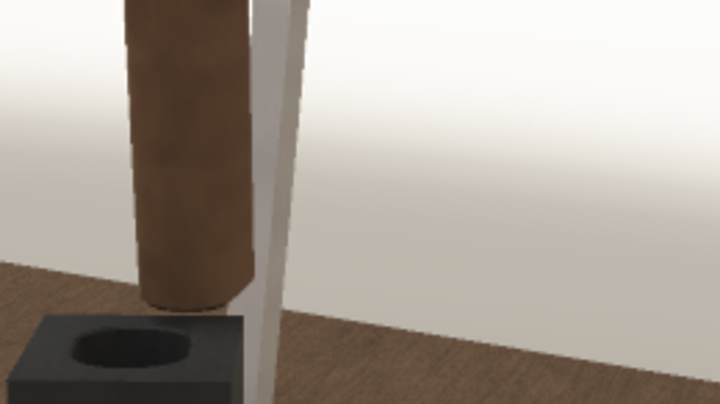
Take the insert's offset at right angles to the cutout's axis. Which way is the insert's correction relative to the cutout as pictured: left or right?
Left

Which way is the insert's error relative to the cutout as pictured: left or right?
Right

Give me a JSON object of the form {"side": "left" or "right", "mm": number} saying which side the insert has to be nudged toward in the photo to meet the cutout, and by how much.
{"side": "left", "mm": 4.5}

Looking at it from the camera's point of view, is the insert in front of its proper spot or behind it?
behind

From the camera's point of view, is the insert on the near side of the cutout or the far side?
The far side.

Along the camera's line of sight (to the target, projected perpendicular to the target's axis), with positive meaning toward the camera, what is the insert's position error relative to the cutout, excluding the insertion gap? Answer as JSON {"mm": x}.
{"mm": -9.9}

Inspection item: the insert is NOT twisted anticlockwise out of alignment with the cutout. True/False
True

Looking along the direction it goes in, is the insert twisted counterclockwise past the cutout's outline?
No.

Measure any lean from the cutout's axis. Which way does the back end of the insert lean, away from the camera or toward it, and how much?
Toward the camera, 7.0 degrees.

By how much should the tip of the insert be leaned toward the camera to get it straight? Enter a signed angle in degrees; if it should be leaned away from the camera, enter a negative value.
7.0°
